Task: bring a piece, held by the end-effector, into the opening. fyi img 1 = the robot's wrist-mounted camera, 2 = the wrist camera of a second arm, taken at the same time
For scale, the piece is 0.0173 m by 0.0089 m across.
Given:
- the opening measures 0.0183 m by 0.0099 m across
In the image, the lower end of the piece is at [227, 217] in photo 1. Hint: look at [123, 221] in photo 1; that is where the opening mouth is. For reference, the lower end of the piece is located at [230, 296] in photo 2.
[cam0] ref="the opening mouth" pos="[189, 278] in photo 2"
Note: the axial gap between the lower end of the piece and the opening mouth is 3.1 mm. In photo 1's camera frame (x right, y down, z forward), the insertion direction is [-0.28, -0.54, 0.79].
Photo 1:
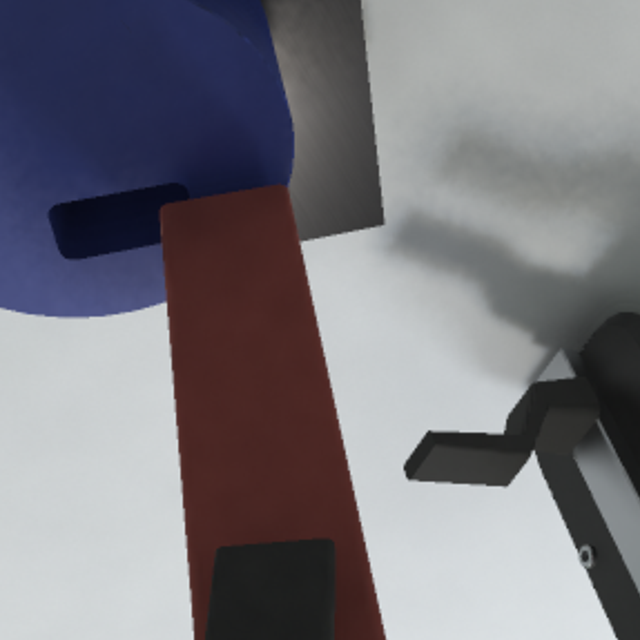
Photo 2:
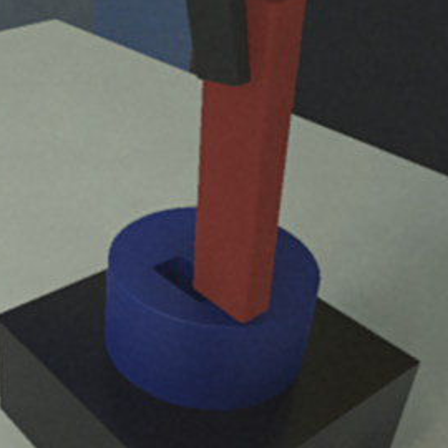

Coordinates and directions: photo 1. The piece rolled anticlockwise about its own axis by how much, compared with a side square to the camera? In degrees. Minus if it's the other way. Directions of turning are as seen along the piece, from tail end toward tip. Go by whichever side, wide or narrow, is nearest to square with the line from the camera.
+2
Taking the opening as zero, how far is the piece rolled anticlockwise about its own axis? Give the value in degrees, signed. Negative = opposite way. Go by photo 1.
-1
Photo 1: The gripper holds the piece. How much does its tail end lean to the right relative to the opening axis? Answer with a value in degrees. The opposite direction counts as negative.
+1
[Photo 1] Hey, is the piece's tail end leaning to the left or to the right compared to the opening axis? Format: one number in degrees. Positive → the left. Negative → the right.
-1
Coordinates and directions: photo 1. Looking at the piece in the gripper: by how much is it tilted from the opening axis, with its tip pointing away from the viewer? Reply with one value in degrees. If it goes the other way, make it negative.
-5
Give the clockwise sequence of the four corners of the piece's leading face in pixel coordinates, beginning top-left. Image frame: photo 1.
[157, 205], [287, 182], [294, 229], [168, 252]
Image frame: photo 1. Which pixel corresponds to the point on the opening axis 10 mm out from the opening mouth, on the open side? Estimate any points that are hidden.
[124, 268]
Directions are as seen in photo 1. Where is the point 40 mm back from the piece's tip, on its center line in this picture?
[264, 458]
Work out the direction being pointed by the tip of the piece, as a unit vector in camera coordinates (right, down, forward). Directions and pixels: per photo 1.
[-0.28, -0.61, 0.74]
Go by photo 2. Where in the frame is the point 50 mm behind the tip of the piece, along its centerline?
[246, 98]
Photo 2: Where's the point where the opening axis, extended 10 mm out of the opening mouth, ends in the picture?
[193, 244]
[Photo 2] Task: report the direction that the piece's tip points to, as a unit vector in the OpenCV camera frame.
[0.03, 0.80, 0.60]
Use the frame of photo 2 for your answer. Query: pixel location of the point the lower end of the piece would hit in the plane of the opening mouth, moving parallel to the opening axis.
[228, 307]
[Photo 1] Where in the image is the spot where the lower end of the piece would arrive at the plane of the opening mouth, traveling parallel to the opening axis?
[226, 204]
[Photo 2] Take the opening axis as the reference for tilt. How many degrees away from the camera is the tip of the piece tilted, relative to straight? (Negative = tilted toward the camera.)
4°
